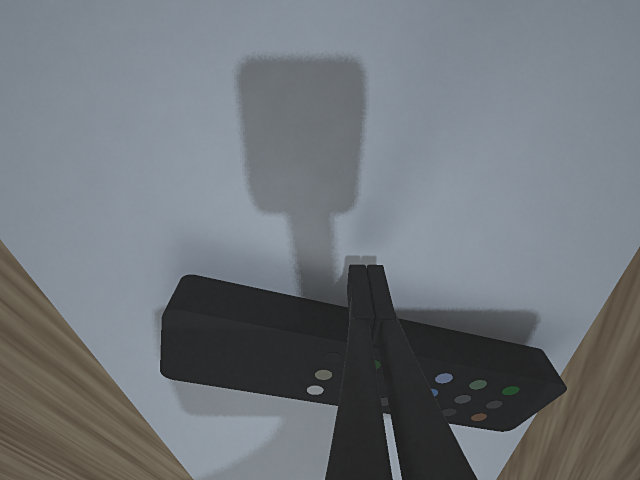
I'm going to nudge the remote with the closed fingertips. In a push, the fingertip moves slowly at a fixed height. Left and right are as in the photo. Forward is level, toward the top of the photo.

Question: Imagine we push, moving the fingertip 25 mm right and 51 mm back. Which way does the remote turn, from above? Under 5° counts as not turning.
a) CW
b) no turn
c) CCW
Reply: a

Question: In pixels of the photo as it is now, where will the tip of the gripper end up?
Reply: (412, 364)
